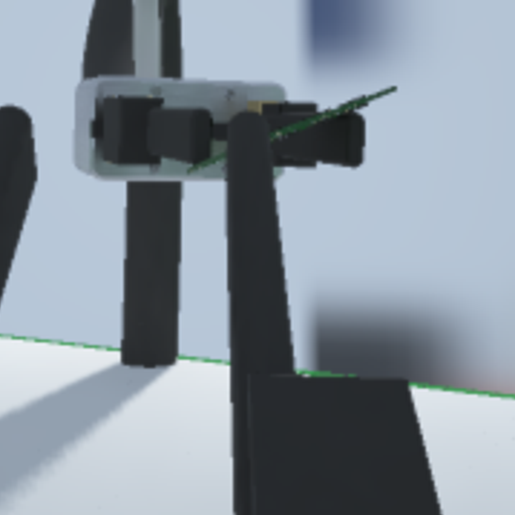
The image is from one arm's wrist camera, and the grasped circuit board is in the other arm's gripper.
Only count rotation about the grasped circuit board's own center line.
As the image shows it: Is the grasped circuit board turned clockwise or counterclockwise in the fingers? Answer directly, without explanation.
counterclockwise
